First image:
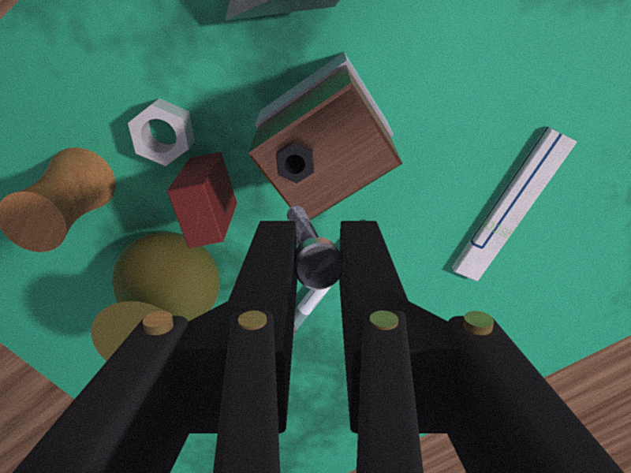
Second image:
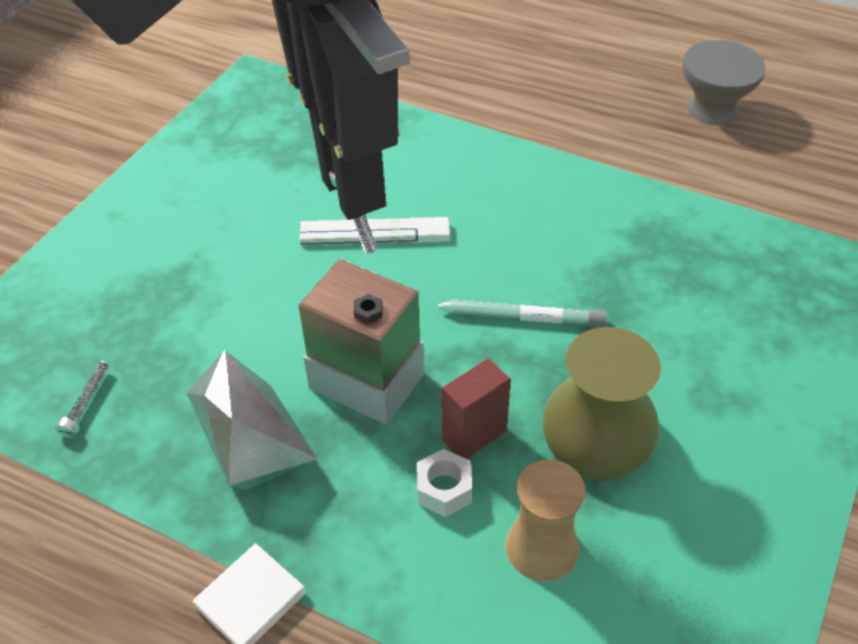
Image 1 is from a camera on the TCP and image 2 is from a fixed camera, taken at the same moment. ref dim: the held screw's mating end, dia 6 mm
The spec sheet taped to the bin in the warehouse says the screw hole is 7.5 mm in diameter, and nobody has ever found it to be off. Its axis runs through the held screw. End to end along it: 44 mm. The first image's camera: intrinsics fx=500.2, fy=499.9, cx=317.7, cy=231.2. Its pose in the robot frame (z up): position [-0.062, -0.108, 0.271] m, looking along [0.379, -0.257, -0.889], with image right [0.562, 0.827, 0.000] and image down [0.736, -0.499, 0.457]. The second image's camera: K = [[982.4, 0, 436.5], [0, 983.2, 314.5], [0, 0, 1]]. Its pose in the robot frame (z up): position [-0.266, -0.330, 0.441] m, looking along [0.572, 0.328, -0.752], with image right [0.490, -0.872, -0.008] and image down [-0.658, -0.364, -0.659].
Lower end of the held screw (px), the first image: (296, 214)
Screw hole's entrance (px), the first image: (294, 164)
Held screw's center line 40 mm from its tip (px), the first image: (316, 260)
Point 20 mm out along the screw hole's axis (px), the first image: (292, 185)
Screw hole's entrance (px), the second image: (367, 305)
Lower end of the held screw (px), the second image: (371, 249)
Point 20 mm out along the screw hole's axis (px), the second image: (365, 275)
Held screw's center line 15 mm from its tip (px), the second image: (361, 224)
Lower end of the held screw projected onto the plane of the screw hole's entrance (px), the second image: (375, 299)
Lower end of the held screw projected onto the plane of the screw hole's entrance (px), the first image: (299, 176)
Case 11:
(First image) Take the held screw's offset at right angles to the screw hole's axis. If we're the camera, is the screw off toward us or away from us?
away from us
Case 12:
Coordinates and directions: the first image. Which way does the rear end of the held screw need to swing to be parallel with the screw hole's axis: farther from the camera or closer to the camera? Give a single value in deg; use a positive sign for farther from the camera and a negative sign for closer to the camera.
11
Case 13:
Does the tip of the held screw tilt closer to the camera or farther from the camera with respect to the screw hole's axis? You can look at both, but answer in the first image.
Farther
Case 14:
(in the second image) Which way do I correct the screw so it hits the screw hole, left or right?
left
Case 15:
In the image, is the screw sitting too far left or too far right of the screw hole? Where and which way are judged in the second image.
Right
